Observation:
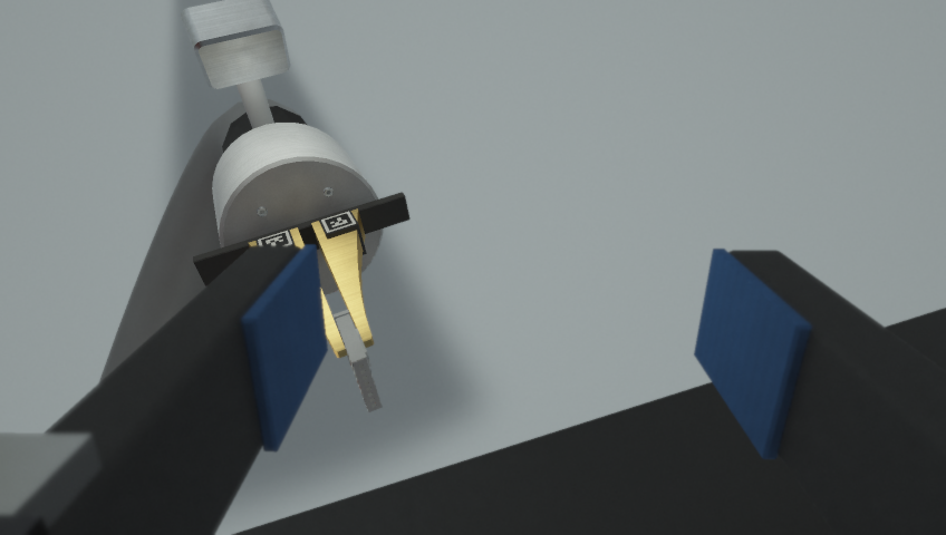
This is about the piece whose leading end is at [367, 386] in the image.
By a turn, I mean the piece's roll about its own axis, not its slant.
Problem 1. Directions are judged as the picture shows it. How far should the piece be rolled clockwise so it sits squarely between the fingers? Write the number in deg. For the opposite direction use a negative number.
0
